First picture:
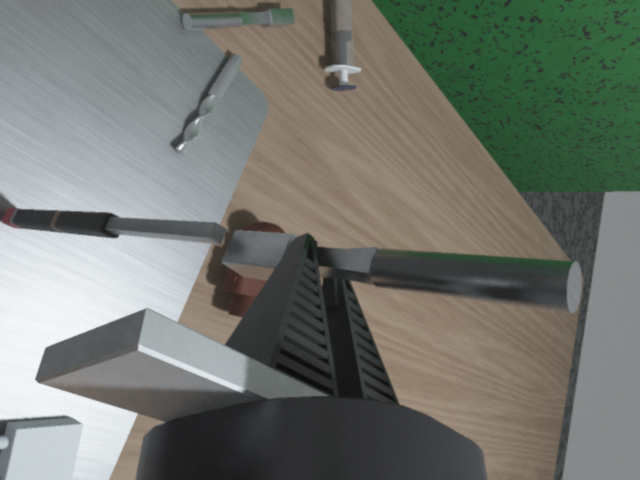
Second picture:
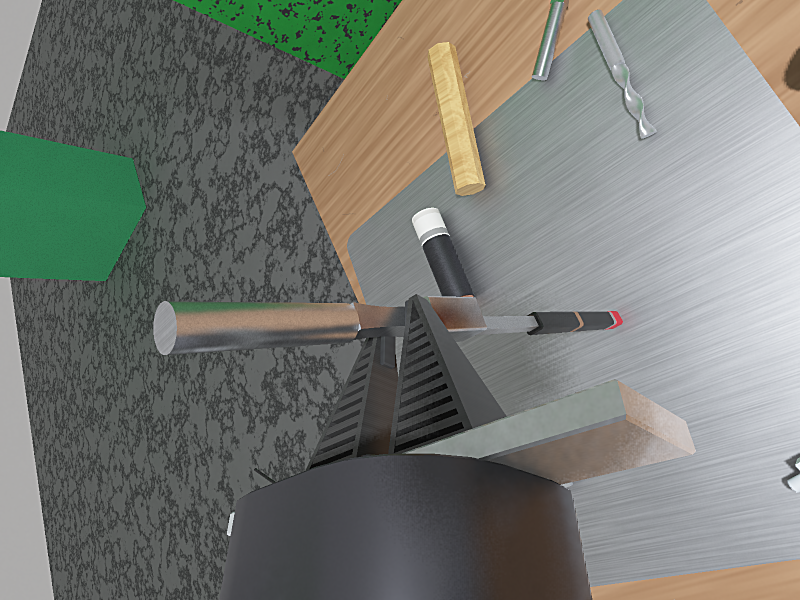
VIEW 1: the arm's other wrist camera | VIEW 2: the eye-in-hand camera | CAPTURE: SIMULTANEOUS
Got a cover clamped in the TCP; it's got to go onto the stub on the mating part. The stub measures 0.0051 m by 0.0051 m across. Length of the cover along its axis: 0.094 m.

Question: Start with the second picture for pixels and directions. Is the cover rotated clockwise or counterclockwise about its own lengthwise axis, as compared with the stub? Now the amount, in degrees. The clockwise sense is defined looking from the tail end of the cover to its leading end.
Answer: 4.7° clockwise
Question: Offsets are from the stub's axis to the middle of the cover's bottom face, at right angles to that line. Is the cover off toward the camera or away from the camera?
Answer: toward the camera
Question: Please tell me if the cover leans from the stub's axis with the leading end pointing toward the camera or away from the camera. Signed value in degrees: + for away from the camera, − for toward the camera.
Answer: -0.6
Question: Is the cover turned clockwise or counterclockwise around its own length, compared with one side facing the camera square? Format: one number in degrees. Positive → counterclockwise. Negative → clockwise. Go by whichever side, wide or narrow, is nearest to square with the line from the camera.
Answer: 22.1
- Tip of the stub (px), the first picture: [218, 233]
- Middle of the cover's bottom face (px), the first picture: [240, 254]
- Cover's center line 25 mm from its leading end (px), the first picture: [300, 260]
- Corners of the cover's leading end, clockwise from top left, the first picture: [235, 229], [258, 246], [245, 278], [220, 262]
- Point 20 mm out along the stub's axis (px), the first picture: [266, 237]
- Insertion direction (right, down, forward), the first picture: [-0.76, -0.06, 0.65]
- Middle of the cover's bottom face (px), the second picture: [468, 319]
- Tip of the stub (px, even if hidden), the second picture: [443, 327]
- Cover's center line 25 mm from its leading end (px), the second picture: [417, 321]
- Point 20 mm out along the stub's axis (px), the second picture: [403, 329]
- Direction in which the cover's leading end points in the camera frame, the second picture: [0.67, 0.01, 0.74]
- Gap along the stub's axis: 0 mm
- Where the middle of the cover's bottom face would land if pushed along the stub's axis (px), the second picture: [468, 319]
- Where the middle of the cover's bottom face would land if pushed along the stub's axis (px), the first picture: [239, 253]
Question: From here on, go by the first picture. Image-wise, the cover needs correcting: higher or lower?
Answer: Higher
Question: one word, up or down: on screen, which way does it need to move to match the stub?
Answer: up
